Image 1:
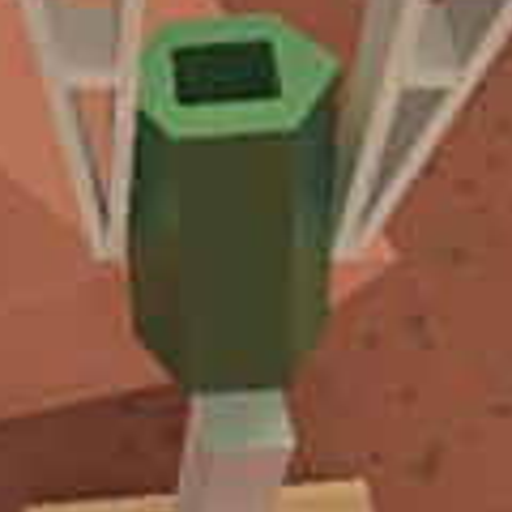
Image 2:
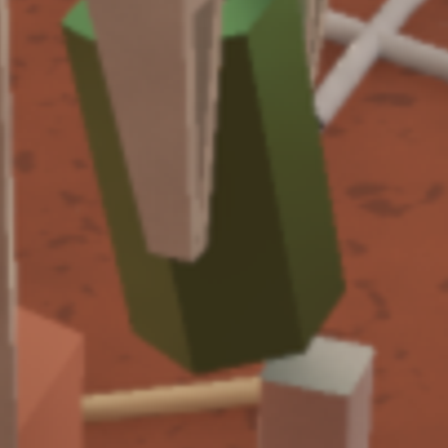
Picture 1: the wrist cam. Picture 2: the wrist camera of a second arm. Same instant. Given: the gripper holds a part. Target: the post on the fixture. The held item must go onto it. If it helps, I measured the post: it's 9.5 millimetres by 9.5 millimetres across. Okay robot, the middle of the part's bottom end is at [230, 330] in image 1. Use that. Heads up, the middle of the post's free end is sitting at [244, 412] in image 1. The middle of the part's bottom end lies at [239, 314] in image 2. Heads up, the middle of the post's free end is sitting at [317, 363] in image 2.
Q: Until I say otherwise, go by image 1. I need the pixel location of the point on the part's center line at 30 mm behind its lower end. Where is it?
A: [226, 118]
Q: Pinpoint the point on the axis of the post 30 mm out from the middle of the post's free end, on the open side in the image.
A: [284, 241]
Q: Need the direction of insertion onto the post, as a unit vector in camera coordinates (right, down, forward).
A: [-0.01, 0.65, 0.76]
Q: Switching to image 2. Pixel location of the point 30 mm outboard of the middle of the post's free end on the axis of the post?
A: [328, 93]
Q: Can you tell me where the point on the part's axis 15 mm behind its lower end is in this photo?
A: [214, 187]
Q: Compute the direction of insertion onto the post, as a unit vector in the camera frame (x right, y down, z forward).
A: [0.02, 0.84, 0.54]
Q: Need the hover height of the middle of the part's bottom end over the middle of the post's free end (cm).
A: 0.4 cm
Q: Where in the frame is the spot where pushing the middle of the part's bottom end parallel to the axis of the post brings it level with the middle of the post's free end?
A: [238, 351]
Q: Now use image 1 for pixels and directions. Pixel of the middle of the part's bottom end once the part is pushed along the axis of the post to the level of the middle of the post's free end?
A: [226, 353]
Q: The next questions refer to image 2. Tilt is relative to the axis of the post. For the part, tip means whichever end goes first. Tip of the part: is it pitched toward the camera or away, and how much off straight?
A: Away, 3°
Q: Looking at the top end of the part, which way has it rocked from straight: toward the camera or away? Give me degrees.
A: Toward the camera, 3°
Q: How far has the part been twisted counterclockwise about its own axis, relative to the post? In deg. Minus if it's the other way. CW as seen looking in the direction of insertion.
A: -6
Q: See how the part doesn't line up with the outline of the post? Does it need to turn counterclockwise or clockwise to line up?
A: counterclockwise
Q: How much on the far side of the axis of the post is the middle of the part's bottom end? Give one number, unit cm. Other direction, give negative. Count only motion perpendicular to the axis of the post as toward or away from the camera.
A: 0.2
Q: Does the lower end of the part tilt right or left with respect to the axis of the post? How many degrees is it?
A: Right, 10°
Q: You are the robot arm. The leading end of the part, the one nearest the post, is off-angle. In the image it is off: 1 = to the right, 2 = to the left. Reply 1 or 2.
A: 1
